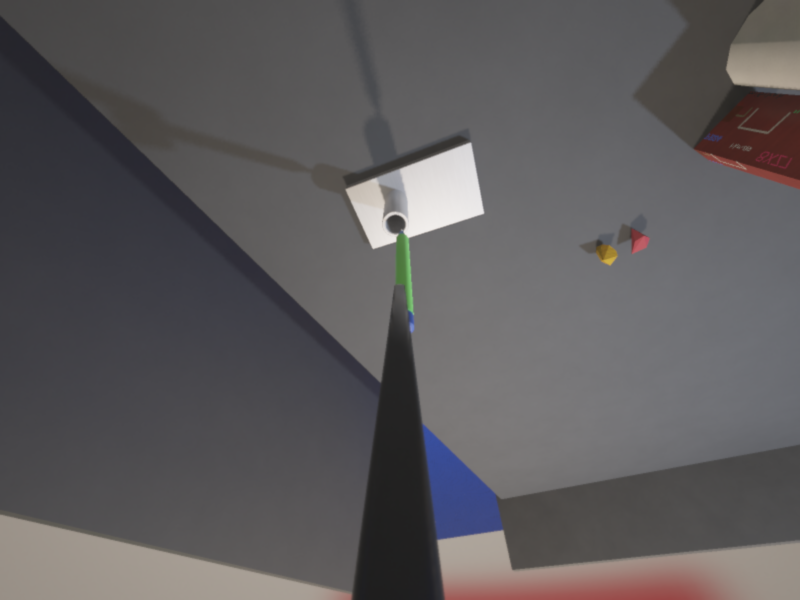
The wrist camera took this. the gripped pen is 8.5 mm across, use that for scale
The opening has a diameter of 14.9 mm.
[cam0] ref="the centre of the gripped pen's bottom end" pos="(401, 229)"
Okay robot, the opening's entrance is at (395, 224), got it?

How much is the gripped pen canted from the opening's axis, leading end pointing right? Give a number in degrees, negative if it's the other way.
-0.6
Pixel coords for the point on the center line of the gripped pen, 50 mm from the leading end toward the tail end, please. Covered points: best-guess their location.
(403, 269)
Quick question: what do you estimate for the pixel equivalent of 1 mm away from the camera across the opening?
1.3
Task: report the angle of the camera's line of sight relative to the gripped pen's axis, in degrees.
26.2°
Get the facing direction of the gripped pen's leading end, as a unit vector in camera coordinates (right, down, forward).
[-0.01, -0.64, 0.77]
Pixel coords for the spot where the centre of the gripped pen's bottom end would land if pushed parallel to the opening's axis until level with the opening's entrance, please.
(401, 224)
